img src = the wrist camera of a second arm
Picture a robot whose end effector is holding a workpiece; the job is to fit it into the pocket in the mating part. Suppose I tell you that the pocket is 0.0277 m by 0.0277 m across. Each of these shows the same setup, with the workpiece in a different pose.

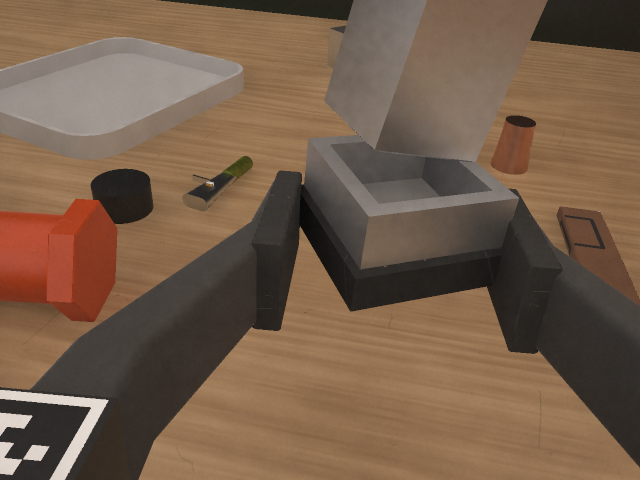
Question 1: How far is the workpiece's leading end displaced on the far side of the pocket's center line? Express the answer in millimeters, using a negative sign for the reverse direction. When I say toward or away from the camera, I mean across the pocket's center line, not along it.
2.3

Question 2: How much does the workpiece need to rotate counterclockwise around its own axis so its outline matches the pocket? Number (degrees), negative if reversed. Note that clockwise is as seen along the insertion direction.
-2

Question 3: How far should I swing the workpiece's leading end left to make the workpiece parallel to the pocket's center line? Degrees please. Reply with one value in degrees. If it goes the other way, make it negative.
-9

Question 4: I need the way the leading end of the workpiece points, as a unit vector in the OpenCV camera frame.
[-0.28, 0.84, 0.46]

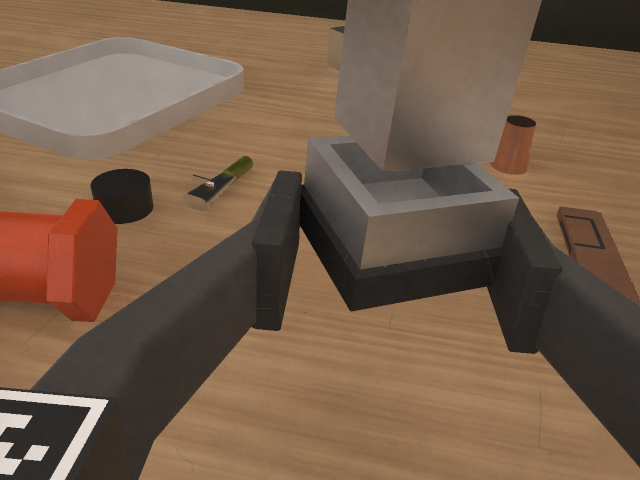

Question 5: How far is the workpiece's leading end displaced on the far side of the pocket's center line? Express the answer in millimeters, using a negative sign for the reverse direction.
-0.4

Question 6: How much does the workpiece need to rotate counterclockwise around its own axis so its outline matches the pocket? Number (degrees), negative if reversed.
0

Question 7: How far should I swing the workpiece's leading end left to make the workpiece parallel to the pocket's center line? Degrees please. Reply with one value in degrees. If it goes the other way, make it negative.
0

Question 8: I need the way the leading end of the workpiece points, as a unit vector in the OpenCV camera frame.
[-0.10, 0.83, 0.55]

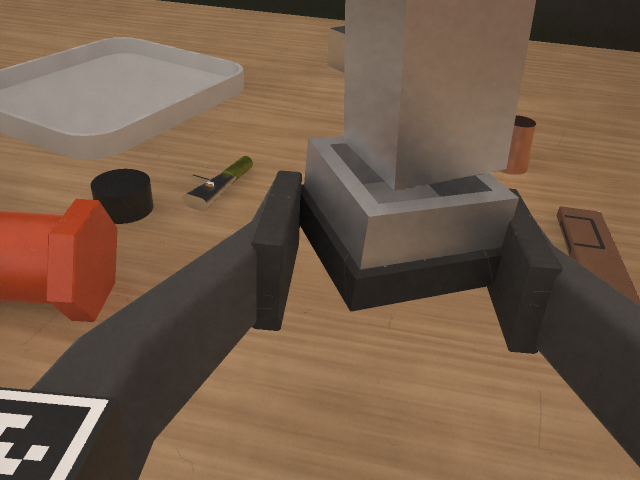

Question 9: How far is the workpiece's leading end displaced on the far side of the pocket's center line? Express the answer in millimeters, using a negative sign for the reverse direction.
-0.9

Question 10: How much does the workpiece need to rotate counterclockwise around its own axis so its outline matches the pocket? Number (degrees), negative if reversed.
0

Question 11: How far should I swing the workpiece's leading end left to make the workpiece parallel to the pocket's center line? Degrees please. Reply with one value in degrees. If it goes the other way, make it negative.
6

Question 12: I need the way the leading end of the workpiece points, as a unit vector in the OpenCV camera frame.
[0.01, 0.85, 0.52]

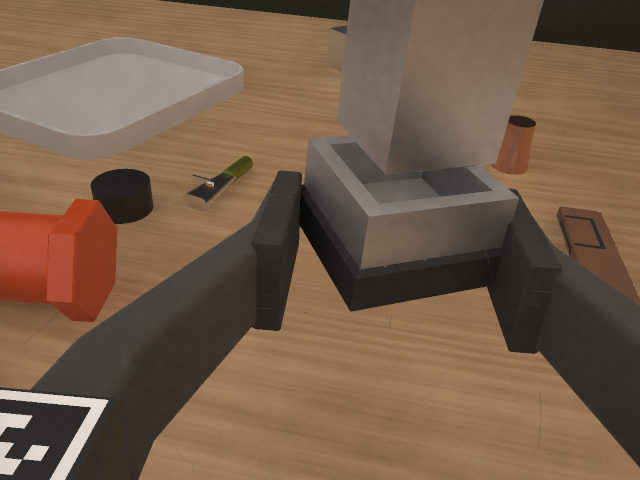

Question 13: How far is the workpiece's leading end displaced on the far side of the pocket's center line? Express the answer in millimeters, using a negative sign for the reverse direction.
0.0

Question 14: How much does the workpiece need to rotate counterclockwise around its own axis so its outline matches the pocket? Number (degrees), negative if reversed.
0

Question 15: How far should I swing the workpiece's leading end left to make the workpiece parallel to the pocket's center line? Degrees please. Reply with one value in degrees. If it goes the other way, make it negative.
0

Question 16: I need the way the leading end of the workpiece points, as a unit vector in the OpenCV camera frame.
[-0.09, 0.83, 0.55]

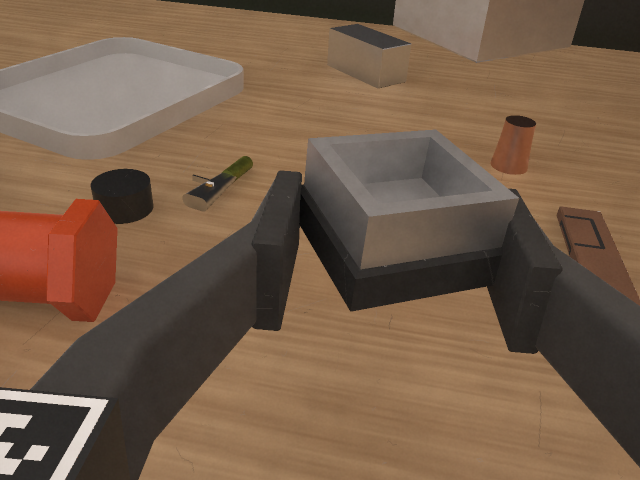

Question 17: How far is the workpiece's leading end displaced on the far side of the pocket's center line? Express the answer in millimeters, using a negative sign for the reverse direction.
9.9

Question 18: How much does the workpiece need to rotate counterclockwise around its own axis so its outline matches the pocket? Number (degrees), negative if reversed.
-10

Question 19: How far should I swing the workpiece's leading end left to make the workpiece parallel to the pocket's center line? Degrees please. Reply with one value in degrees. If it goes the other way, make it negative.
2

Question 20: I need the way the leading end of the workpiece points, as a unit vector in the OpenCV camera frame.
[-0.06, 0.83, 0.56]

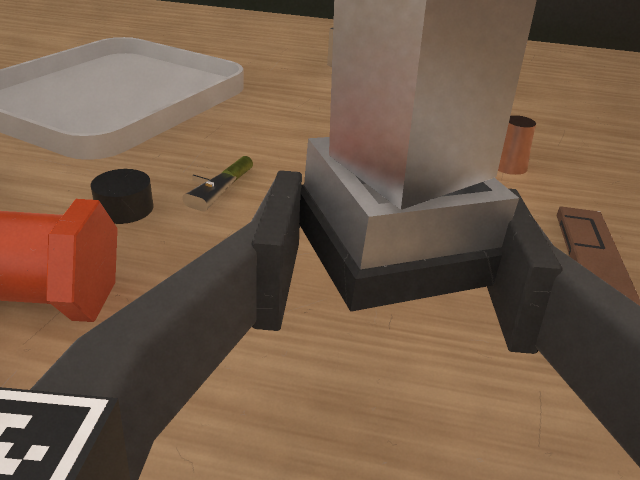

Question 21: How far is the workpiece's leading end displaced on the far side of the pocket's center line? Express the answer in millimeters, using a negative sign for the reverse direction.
-3.0

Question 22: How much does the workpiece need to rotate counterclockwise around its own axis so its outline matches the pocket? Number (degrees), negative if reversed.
-11

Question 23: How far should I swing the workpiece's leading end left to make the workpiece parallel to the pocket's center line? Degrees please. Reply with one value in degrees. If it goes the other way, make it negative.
4

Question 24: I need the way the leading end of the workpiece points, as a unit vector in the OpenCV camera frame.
[-0.02, 0.82, 0.57]

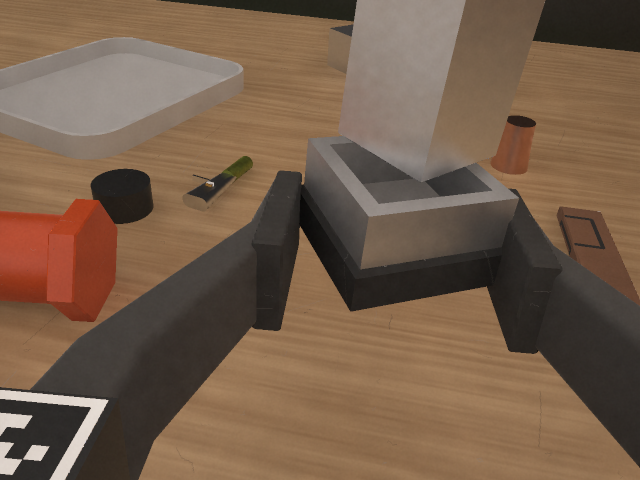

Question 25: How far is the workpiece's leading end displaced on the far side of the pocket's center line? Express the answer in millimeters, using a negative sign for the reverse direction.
5.9

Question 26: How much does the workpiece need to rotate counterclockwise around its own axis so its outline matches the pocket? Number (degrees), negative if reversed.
-19

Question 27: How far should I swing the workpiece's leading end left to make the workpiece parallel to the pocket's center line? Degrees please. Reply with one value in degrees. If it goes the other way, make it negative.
-1

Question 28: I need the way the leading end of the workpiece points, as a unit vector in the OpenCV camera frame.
[-0.12, 0.82, 0.56]
